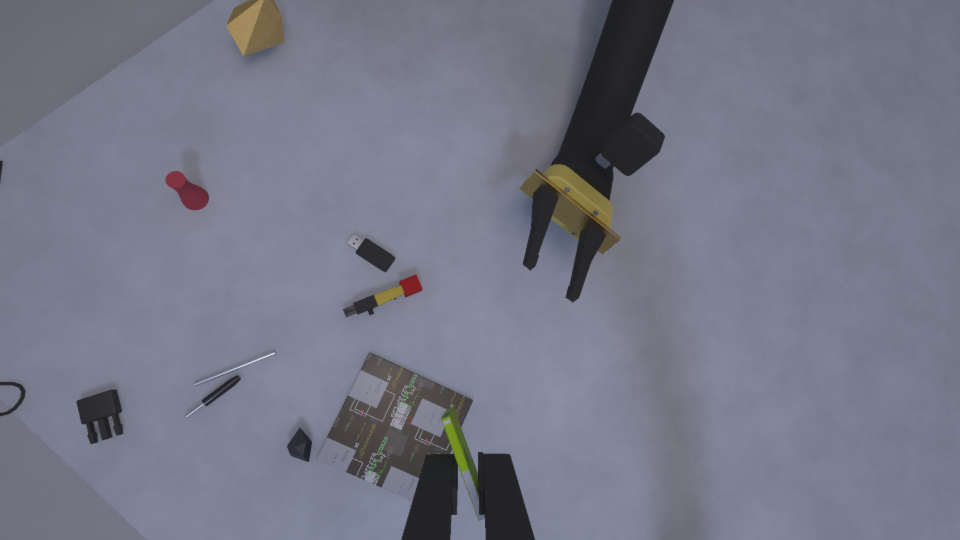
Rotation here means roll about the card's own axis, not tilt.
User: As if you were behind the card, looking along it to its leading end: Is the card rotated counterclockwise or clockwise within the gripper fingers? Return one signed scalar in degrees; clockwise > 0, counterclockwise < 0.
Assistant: -21.1
